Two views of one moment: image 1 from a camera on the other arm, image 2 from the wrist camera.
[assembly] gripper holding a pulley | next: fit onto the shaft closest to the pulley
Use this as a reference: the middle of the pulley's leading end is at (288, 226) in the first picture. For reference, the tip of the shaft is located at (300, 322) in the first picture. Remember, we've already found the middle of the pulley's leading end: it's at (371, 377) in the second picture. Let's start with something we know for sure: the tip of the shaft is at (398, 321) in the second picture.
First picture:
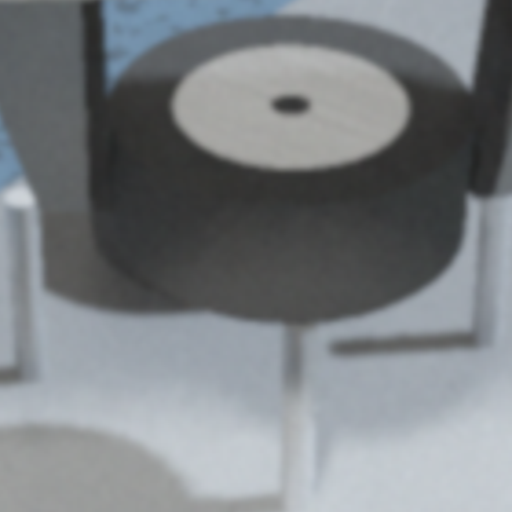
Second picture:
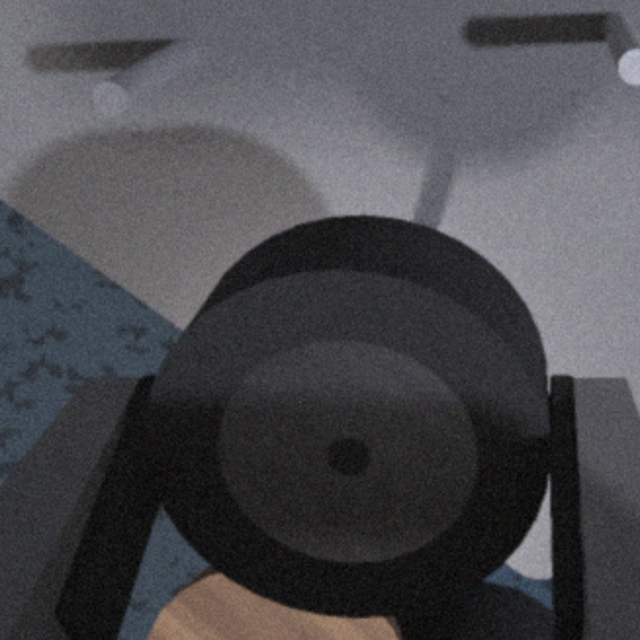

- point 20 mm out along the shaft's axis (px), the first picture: (304, 137)
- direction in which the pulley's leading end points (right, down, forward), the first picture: [-0.02, 0.77, 0.64]
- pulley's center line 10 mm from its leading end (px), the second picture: (353, 438)
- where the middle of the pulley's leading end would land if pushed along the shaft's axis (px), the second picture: (386, 323)
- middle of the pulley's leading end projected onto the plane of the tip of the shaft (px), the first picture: (287, 324)

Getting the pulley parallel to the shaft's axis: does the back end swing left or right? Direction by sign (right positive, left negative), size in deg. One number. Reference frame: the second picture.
0

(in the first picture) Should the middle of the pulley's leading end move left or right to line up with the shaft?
right

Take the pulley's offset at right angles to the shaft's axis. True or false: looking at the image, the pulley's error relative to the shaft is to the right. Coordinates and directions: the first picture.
False
